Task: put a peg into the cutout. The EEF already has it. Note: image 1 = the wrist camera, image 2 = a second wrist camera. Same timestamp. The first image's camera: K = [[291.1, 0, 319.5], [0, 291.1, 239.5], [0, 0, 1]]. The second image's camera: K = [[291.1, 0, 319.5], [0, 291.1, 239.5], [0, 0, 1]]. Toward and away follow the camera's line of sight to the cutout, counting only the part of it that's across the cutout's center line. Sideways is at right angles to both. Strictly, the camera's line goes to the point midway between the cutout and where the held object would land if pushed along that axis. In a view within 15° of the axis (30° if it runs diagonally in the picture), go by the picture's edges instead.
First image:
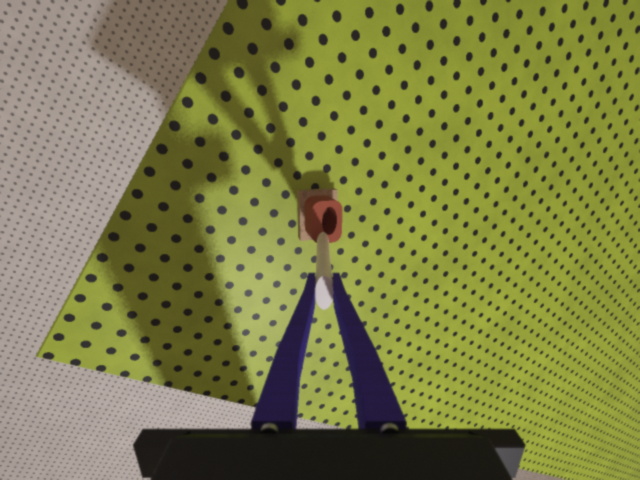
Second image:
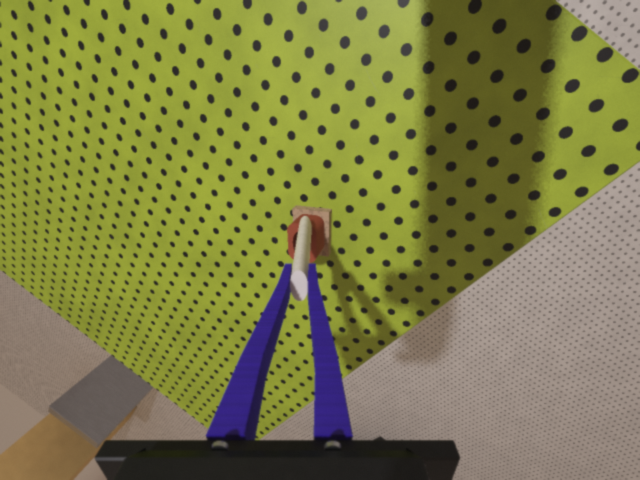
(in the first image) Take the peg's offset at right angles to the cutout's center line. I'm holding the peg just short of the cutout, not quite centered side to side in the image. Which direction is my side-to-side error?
Leftward.
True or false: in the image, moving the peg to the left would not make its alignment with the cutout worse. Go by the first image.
False
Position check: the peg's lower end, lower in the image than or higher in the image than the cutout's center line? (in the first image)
lower
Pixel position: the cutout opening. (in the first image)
(329, 221)
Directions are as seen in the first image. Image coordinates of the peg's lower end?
(322, 244)
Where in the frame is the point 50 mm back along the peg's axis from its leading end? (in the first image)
(323, 266)
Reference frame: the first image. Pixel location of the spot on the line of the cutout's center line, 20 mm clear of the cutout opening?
(337, 227)
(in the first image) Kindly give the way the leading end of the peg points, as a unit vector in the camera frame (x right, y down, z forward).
[0.00, -0.32, 0.95]
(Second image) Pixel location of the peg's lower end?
(305, 228)
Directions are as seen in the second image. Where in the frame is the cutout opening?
(299, 244)
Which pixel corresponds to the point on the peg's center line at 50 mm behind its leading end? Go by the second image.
(302, 255)
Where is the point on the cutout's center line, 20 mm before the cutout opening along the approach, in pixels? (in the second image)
(291, 253)
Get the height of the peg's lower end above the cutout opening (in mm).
5.1 mm
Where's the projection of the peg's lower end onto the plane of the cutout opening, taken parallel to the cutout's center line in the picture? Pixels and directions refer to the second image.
(307, 226)
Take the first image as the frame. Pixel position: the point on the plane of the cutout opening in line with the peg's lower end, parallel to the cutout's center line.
(321, 242)
